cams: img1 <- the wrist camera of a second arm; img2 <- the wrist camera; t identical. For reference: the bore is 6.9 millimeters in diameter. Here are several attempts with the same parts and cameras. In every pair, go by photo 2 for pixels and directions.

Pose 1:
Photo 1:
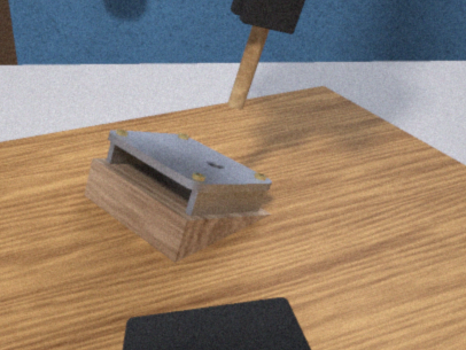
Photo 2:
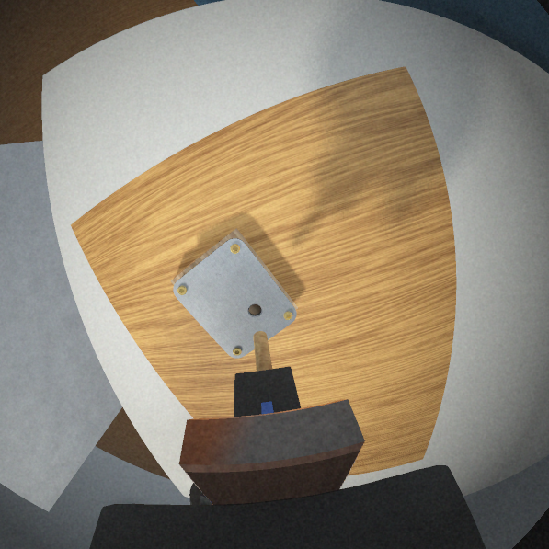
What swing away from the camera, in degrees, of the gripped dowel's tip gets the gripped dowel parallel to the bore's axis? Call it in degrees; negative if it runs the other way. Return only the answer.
8.1
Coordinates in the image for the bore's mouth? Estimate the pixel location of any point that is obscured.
[255, 310]
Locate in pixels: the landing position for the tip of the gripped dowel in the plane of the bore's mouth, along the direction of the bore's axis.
[255, 315]

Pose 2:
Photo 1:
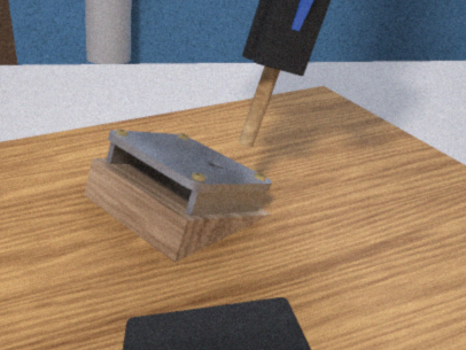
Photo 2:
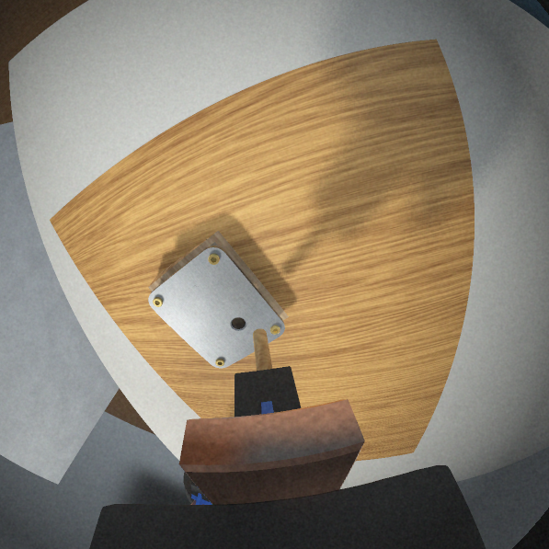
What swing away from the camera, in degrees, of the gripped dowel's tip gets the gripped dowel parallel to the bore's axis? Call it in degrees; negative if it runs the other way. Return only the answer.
2.0
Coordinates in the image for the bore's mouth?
[238, 324]
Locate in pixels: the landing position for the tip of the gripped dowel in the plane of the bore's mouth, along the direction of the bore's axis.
[258, 321]

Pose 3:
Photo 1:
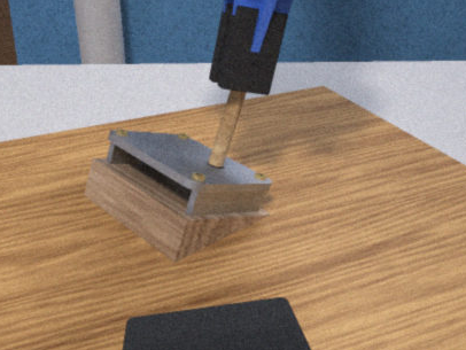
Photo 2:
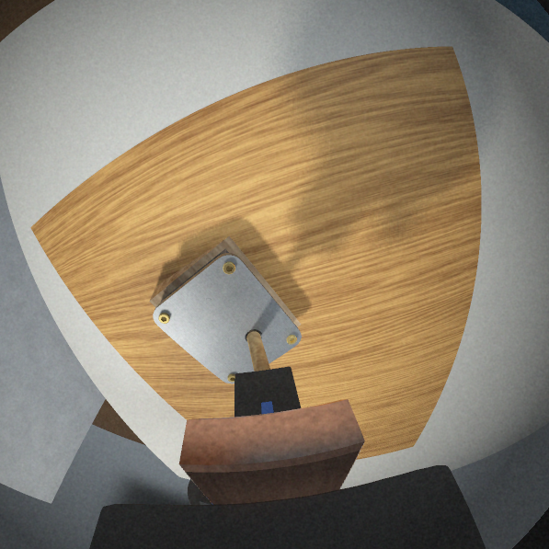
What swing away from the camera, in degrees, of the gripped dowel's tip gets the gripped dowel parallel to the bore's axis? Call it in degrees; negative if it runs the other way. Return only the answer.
0.4
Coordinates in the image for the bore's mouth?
[253, 336]
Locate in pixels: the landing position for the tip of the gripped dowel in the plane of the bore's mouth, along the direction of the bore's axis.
[253, 336]

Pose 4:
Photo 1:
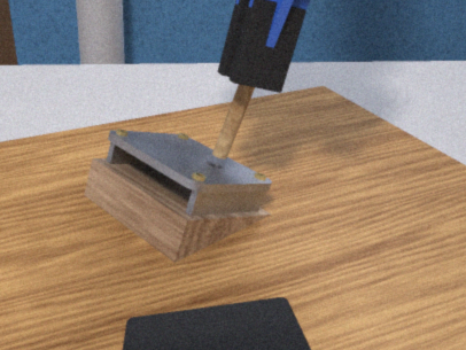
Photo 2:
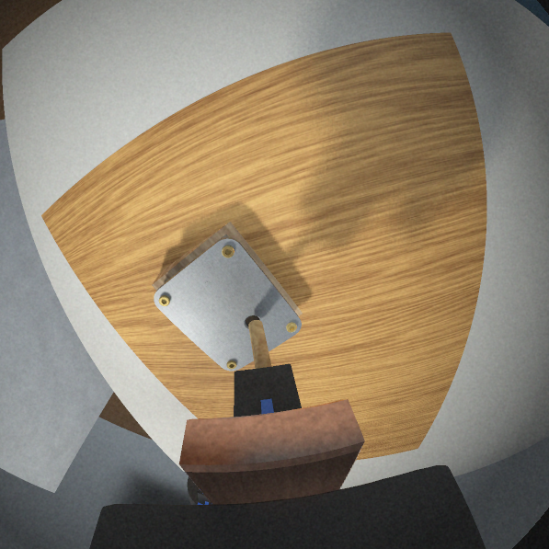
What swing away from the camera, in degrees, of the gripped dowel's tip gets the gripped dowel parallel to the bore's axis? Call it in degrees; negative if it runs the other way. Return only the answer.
9.8
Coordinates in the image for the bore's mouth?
[252, 322]
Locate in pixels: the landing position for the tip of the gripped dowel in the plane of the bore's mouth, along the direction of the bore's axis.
[254, 320]
